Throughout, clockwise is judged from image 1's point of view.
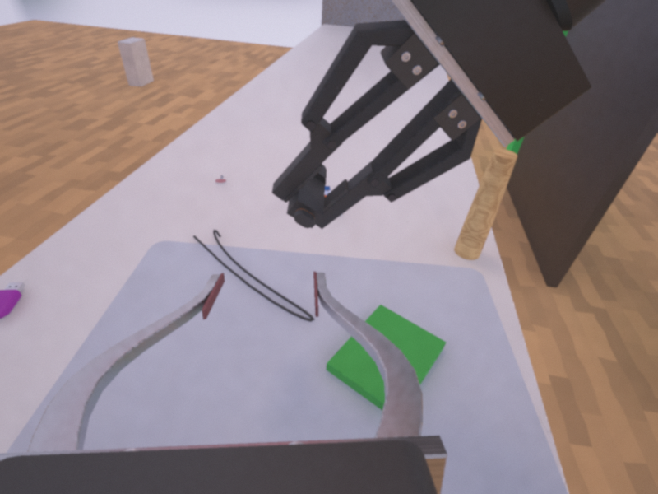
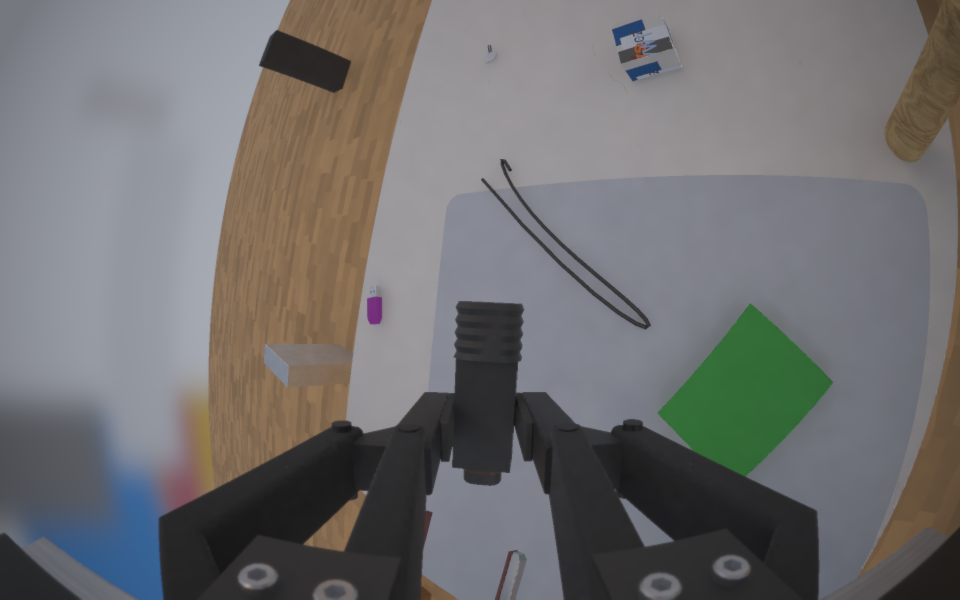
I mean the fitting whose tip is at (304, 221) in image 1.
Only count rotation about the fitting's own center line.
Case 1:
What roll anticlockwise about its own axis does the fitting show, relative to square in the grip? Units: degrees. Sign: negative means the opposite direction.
+8
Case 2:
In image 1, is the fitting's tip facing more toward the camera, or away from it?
Toward
